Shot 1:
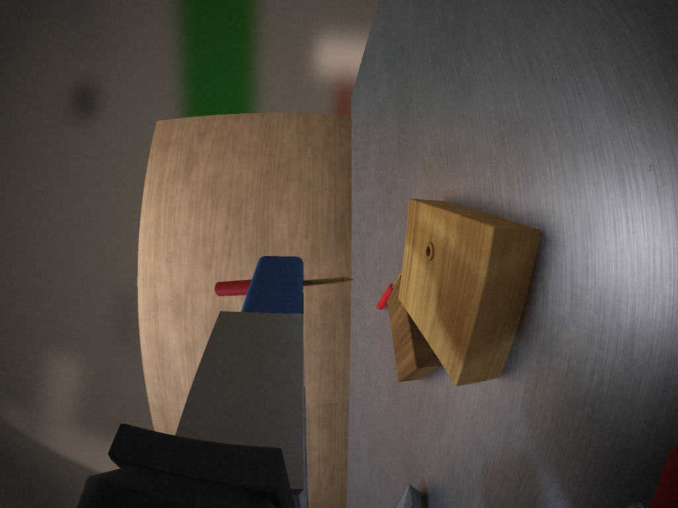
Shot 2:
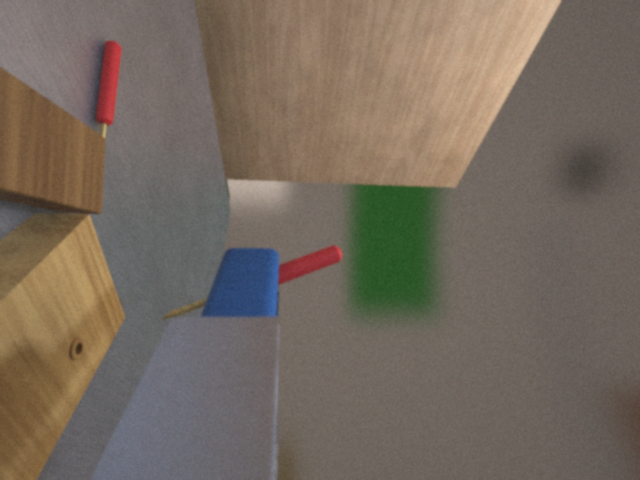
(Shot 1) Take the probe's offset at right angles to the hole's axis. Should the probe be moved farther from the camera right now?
No

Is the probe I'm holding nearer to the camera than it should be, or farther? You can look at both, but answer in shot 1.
It's farther than it should be.

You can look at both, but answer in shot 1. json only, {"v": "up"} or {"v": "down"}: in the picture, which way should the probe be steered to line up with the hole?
{"v": "up"}

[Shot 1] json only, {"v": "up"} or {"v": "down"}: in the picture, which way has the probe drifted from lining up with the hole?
{"v": "down"}

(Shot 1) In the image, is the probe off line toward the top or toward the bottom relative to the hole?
Toward the bottom

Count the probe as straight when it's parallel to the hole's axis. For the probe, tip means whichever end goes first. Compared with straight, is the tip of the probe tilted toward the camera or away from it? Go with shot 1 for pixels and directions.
The tip is tilted 20.7° toward the camera.

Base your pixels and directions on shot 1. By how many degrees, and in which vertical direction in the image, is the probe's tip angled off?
6.3° up

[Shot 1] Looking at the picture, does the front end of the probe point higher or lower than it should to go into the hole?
higher
